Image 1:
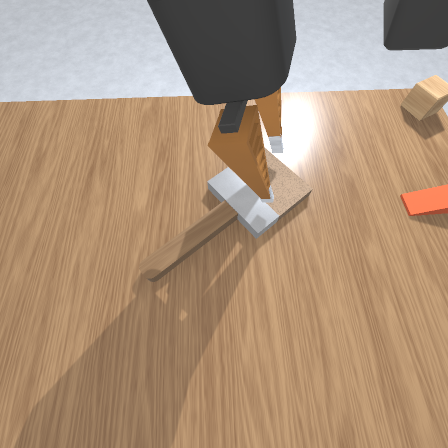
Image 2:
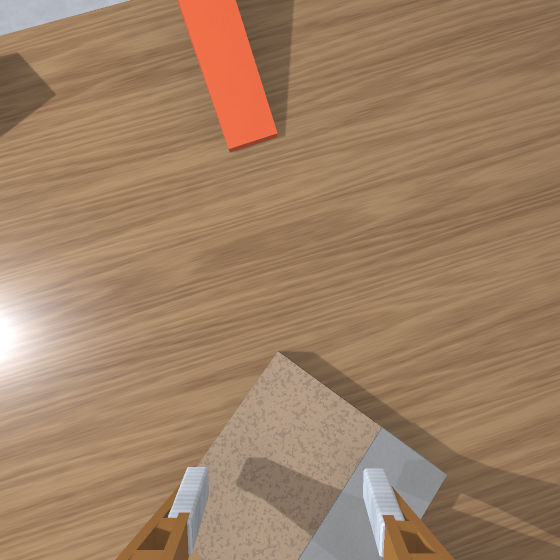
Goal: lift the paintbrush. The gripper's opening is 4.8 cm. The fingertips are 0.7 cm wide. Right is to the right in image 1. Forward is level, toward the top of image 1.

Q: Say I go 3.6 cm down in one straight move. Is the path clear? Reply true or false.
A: false
